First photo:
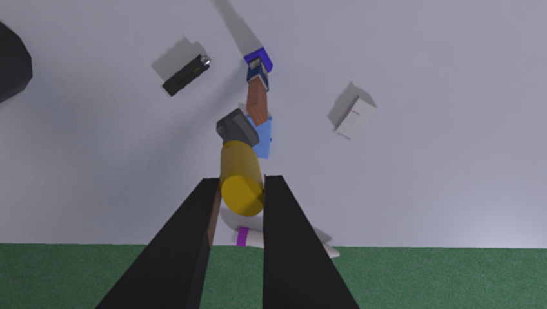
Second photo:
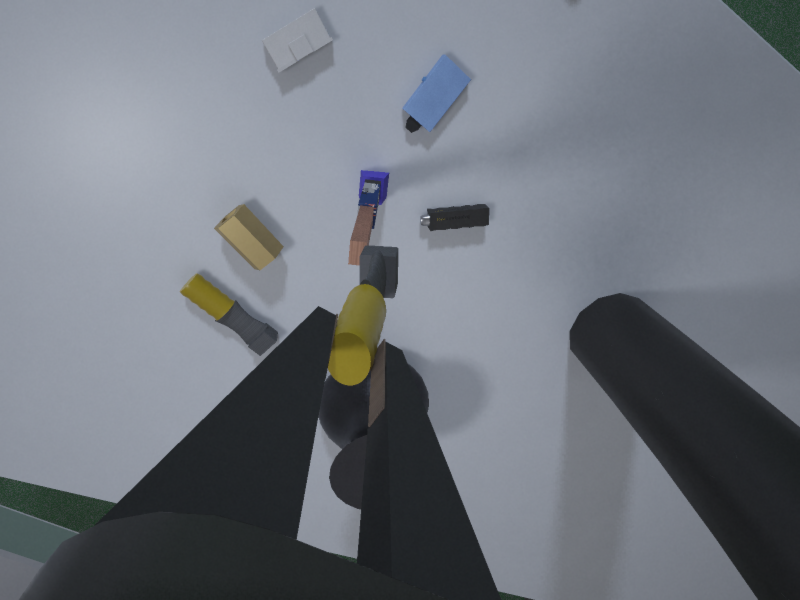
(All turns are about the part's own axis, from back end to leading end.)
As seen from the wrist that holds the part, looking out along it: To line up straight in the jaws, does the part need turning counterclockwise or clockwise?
clockwise

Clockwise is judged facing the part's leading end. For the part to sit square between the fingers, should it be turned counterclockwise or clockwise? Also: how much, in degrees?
counterclockwise, 30.9°

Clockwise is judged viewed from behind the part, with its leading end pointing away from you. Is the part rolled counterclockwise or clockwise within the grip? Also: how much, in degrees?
counterclockwise, 30.9°

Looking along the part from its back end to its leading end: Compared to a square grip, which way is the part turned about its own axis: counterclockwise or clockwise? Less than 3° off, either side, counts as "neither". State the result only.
counterclockwise
